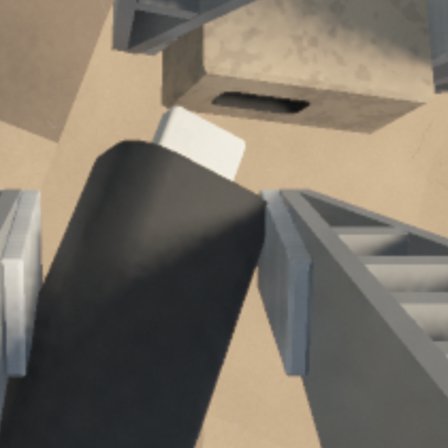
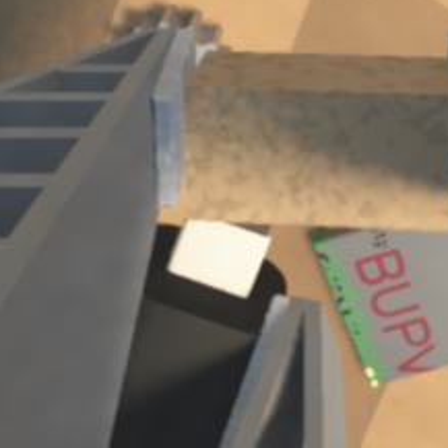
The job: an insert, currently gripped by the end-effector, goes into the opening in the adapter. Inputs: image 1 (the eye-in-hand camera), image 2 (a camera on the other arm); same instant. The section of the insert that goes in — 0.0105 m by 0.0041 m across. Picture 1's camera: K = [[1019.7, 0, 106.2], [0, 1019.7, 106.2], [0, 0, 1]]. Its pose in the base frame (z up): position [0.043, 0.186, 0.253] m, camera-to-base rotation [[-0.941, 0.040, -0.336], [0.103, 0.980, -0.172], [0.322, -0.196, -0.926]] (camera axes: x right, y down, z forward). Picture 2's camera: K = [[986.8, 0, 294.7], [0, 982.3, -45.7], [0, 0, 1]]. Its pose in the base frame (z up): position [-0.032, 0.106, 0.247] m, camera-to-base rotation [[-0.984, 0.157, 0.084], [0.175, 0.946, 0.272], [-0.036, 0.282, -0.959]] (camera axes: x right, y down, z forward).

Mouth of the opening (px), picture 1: x=260, y=103
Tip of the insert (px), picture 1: x=204, y=127
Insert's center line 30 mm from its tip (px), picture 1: x=116, y=359
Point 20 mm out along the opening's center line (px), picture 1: x=264, y=264
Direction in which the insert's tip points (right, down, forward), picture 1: [0.36, -0.85, 0.38]
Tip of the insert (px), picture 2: x=231, y=217
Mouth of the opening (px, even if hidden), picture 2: x=286, y=197
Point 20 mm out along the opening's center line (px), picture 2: x=285, y=350
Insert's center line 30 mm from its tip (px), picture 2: x=153, y=417
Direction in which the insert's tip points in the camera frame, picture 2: [0.35, -0.91, -0.21]
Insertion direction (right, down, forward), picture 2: [0.01, -0.98, -0.18]
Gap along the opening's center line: 4 mm
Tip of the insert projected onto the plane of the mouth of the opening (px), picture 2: x=231, y=190
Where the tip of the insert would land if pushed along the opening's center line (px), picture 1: x=204, y=100
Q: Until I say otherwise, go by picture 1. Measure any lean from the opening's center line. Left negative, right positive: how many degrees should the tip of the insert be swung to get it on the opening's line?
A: -19°
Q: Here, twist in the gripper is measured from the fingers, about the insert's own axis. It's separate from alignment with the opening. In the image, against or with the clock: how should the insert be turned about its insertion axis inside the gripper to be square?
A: against the clock
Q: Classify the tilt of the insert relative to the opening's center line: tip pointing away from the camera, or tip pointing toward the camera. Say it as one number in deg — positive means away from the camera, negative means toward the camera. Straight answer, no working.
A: 7
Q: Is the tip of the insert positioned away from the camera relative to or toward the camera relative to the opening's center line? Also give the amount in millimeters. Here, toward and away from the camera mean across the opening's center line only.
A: Toward, 1 mm
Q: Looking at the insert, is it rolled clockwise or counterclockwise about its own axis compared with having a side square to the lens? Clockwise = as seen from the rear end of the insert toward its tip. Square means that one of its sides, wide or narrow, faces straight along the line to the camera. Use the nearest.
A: Clockwise
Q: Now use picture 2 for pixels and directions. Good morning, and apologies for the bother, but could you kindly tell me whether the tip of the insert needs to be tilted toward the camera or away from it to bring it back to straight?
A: Away
